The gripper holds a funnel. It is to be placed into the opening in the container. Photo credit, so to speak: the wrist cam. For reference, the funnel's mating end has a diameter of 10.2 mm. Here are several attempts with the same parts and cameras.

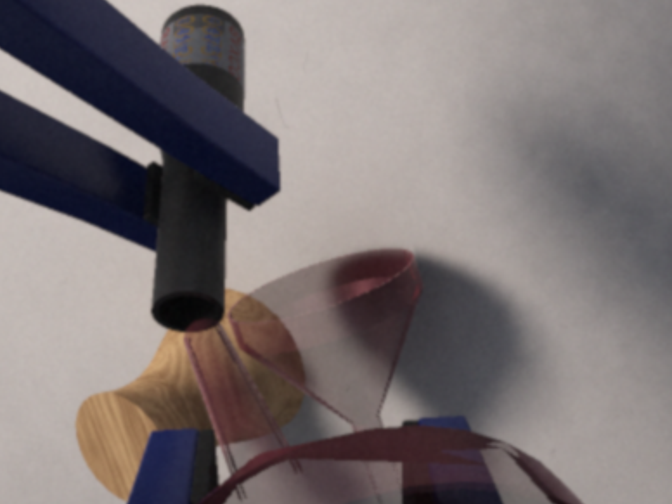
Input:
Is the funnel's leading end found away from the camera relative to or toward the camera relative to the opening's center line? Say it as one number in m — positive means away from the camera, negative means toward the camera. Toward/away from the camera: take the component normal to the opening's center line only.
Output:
0.0034

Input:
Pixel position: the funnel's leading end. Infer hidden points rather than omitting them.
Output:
[204, 337]

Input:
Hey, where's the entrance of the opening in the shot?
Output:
[187, 312]

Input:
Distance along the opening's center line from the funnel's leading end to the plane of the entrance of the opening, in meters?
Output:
0.0035 m

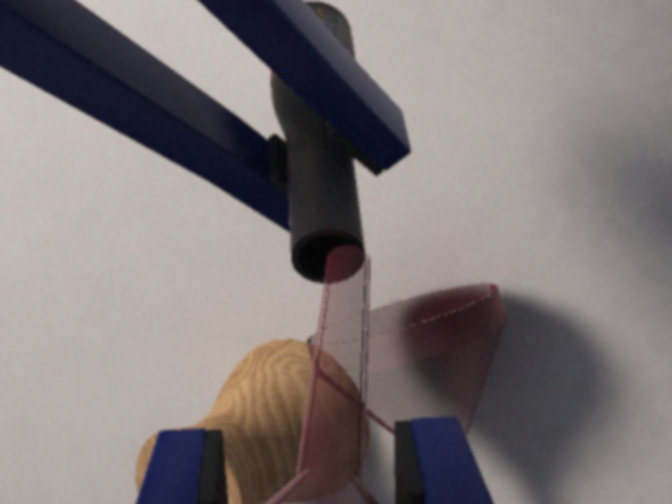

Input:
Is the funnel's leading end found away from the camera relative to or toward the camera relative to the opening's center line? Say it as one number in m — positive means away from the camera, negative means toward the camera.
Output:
0.0000

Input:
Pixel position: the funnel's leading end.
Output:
[349, 261]

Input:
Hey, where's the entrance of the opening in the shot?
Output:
[328, 257]

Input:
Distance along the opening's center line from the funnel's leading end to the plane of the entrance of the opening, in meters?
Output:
0.0017 m

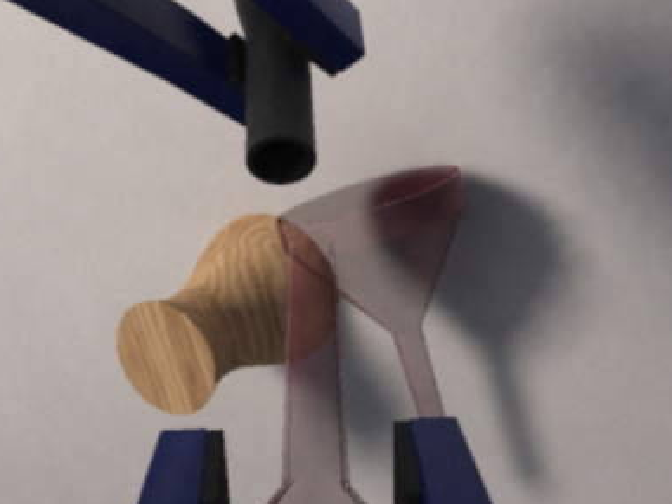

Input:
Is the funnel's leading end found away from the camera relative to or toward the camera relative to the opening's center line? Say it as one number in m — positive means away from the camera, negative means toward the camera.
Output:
0.0010

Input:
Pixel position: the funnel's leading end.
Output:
[312, 244]

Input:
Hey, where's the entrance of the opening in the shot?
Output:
[281, 161]

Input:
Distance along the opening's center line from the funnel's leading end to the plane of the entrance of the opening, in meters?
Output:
0.0210 m

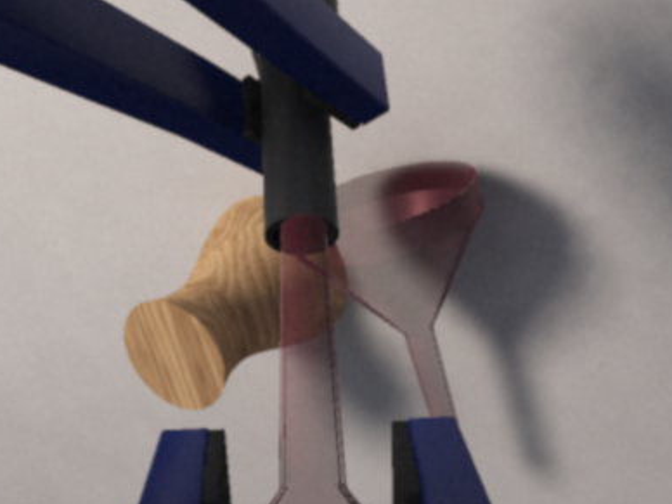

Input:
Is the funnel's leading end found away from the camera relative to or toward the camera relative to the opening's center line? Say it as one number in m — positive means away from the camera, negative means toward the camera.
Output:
-0.0075

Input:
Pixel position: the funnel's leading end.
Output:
[303, 227]

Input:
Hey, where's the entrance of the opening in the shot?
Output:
[301, 236]

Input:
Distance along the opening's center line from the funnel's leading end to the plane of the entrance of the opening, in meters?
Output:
0.0028 m

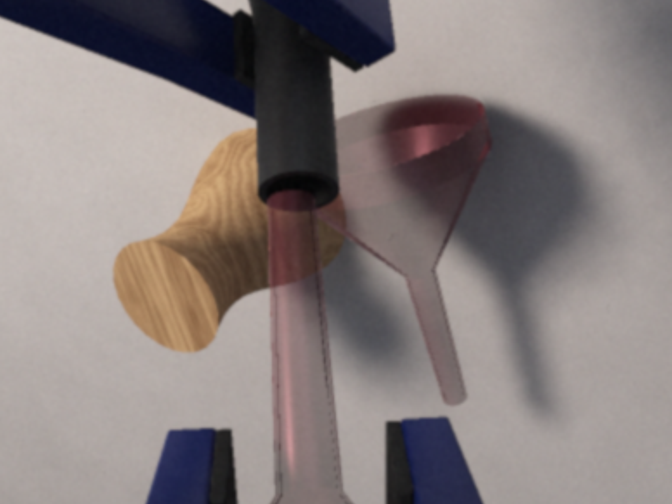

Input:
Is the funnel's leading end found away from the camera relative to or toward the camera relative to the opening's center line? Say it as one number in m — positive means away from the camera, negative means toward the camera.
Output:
0.0005

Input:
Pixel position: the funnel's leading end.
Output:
[291, 201]

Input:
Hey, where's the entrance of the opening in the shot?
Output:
[298, 192]

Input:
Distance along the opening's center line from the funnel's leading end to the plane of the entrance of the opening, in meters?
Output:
0.0014 m

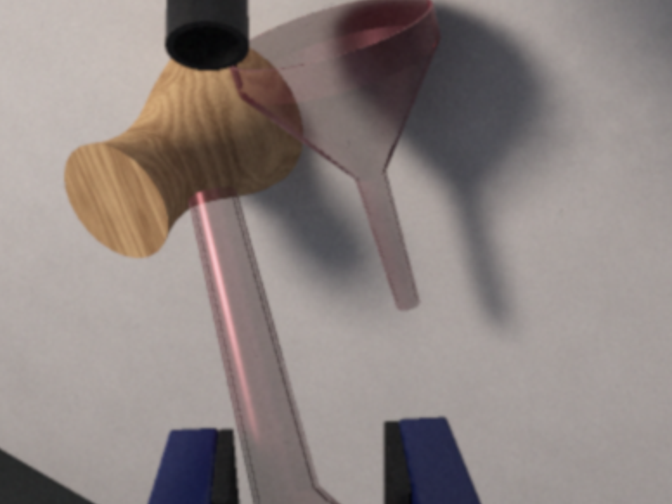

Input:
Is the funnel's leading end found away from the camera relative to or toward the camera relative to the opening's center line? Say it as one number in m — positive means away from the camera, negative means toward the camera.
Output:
0.0080

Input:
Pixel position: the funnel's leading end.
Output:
[212, 196]

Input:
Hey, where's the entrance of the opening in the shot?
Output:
[207, 47]

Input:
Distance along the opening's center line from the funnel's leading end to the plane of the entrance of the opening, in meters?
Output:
0.0243 m

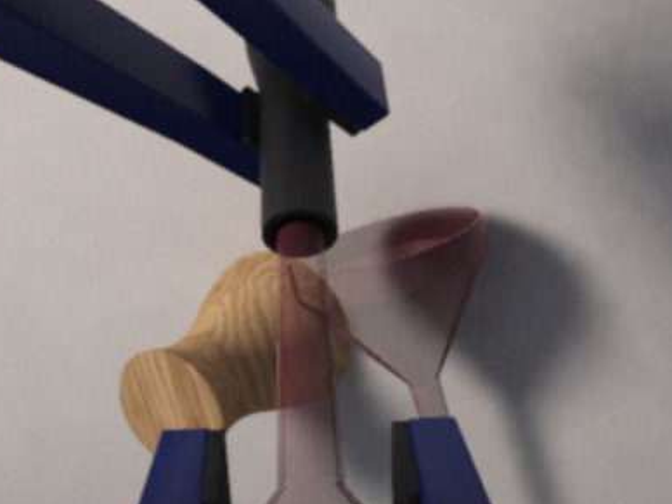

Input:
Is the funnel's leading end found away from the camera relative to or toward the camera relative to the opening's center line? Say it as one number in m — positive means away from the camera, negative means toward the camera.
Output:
0.0000

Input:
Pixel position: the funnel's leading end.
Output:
[300, 236]

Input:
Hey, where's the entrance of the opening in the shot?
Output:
[299, 234]

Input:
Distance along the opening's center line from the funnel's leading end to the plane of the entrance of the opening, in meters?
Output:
0.0005 m

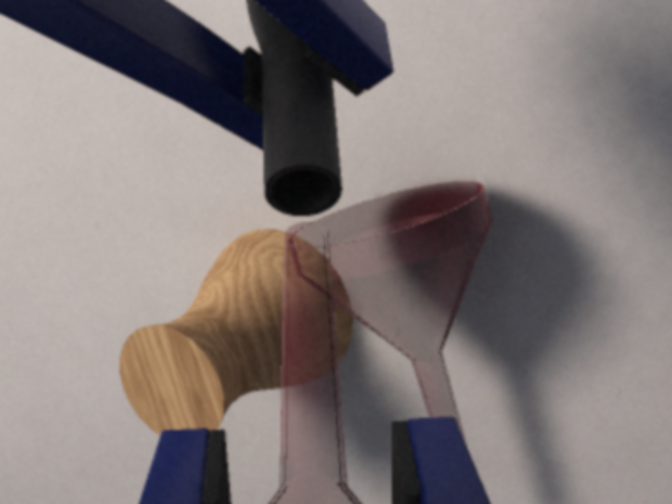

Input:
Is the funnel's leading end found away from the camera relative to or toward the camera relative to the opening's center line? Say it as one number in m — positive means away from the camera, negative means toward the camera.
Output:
0.0072

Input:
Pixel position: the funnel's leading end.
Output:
[306, 235]

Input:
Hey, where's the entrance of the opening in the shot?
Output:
[303, 191]

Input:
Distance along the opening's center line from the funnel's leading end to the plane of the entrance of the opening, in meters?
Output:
0.0046 m
